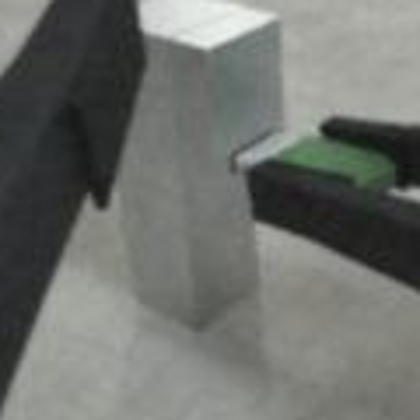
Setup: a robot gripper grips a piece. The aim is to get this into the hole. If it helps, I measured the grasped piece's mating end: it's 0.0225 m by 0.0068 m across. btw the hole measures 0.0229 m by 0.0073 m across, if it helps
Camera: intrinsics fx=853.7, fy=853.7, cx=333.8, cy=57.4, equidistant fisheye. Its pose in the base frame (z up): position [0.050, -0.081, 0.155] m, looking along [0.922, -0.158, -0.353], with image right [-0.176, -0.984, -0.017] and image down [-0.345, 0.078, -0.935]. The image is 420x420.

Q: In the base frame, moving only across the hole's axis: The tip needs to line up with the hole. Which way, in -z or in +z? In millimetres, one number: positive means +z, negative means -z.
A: 0.0
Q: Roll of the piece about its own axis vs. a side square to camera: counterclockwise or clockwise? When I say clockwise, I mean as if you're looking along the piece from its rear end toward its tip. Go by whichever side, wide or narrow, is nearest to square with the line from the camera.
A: counterclockwise
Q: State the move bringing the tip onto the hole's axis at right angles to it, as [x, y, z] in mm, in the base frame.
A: [0.0, 0.0, 0.0]
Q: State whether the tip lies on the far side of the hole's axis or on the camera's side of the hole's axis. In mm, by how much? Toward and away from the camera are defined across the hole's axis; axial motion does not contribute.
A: 0.0 mm
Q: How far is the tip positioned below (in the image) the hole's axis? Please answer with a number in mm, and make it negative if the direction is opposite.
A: 0.0
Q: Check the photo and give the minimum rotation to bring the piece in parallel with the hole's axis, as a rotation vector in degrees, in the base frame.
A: [0, 0, 0]
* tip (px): [257, 153]
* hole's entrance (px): [254, 152]
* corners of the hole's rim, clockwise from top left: [230, 155], [276, 129], [276, 148], [232, 176]
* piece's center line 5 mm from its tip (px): [269, 157]
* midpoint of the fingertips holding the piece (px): [295, 165]
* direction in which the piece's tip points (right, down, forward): [-0.82, -0.19, 0.54]
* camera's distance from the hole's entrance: 27.6 cm
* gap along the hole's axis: 1.2 mm
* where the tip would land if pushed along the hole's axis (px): [254, 152]
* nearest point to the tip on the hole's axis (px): [257, 153]
